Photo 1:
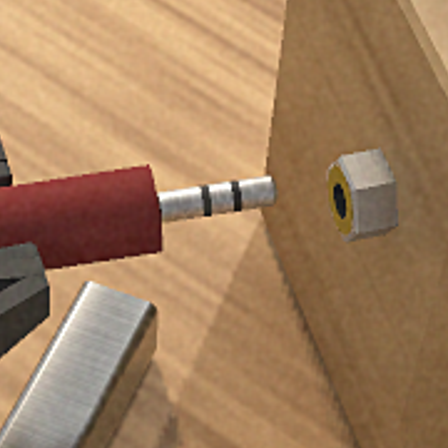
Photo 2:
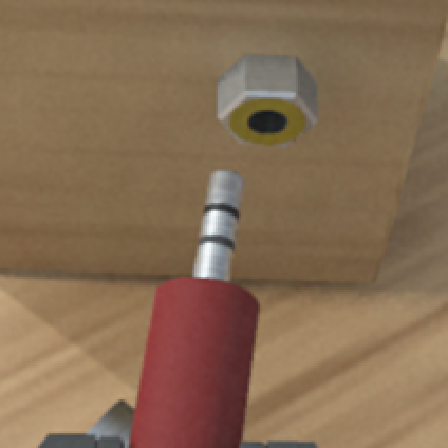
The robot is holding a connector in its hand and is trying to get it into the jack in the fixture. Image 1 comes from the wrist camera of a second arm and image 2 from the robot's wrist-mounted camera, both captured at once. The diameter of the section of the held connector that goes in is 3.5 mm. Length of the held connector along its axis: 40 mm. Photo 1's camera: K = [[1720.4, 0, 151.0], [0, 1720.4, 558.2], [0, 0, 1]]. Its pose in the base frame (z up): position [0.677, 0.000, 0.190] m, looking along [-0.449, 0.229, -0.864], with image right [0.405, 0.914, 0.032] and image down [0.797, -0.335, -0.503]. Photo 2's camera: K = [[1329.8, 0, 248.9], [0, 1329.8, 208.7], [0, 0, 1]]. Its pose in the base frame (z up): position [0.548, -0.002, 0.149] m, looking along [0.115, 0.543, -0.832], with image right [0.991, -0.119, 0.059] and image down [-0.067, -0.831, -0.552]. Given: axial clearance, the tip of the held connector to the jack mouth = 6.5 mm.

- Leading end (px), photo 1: (275, 189)
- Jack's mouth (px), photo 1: (340, 200)
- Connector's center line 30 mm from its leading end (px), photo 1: (16, 230)
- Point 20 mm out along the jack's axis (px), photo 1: (172, 235)
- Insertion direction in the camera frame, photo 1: [0.96, -0.23, 0.17]
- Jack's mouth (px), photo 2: (267, 122)
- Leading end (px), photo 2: (227, 175)
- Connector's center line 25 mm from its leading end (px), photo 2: (190, 410)
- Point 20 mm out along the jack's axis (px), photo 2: (266, 292)
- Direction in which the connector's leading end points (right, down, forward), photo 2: [0.12, -0.86, 0.50]
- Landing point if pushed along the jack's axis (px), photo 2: (228, 123)
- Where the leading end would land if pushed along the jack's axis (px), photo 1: (328, 179)
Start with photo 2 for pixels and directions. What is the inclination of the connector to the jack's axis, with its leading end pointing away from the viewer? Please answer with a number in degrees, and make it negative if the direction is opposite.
-3
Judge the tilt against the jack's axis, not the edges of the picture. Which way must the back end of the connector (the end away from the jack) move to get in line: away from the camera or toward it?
Toward it
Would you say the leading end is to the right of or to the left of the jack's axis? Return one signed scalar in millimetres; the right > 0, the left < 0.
-4
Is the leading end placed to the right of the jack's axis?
No
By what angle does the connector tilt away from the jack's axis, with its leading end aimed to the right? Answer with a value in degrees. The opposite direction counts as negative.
6
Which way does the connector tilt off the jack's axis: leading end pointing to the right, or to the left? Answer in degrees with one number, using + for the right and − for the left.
6
